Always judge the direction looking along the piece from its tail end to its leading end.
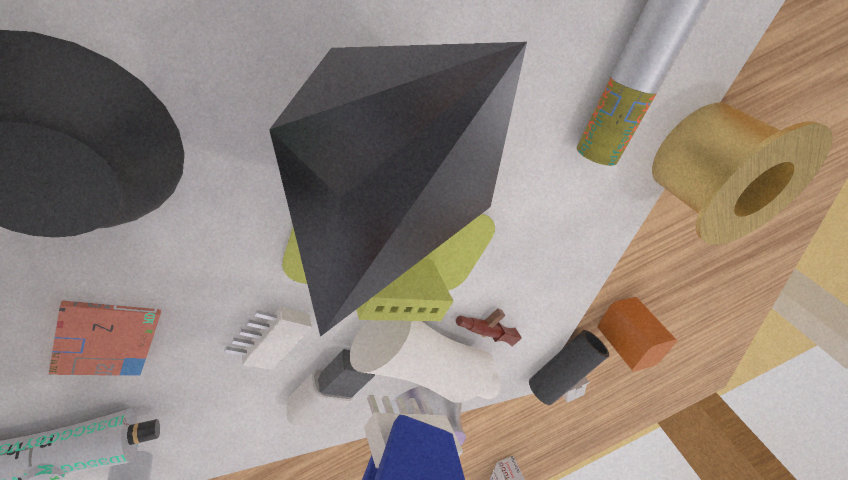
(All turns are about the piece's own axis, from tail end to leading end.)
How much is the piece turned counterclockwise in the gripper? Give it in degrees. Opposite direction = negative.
-6
